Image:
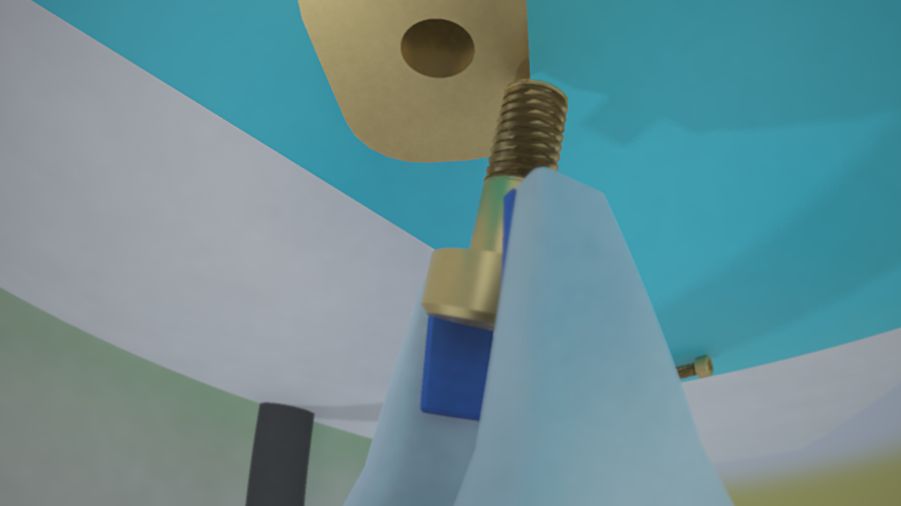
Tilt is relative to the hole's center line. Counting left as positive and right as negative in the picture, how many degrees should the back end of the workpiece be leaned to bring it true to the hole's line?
-9°
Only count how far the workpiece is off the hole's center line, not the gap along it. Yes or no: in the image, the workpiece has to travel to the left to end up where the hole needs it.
Yes
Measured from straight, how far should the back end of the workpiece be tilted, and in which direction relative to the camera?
19°, toward the camera
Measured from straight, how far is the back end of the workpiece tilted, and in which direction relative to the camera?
19°, away from the camera
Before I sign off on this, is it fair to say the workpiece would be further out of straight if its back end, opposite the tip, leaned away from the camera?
Yes
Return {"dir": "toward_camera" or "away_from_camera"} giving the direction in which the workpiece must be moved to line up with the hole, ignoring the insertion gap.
{"dir": "toward_camera"}
